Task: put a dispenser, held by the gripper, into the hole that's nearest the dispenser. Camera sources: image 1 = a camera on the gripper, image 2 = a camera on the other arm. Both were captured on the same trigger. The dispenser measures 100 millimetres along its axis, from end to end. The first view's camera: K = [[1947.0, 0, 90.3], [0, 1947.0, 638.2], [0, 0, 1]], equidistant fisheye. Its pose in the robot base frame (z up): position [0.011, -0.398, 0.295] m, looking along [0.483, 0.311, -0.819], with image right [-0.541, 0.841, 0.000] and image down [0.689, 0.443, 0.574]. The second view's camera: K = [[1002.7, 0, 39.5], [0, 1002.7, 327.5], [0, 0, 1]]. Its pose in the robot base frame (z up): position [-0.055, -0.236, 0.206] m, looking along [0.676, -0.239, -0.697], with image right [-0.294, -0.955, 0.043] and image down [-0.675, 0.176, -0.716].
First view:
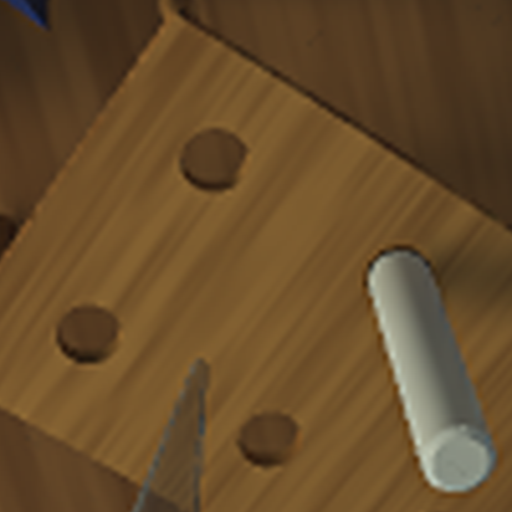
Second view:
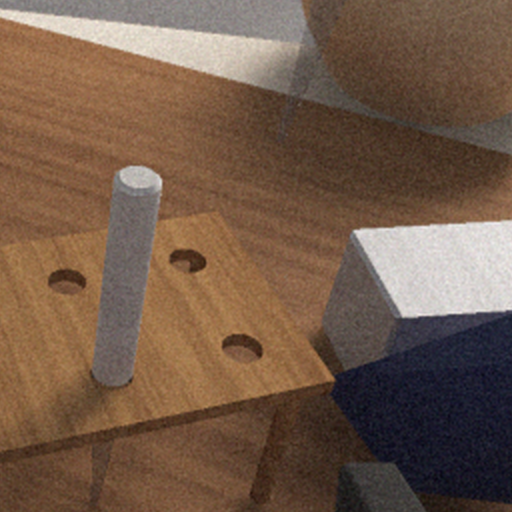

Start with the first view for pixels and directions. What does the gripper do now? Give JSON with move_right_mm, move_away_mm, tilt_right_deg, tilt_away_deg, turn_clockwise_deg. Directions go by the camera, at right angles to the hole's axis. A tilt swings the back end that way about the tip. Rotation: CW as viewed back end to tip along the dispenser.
{"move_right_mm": 5.0, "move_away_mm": -4.3, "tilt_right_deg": 8, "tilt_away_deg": 3, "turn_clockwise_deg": 0}
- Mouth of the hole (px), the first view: [214, 160]
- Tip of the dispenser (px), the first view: [200, 363]
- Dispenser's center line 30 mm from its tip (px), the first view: [171, 491]
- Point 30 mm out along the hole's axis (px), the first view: [228, 249]
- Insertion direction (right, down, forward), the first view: [0.00, -0.57, 0.82]
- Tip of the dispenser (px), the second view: [279, 140]
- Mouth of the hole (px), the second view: [242, 348]
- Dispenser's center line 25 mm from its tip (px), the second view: [322, 17]
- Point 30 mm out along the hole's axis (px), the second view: [269, 245]
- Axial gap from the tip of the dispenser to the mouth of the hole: 5.1 cm
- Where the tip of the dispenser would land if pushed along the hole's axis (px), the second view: [233, 327]
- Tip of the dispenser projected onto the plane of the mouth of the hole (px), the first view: [182, 194]
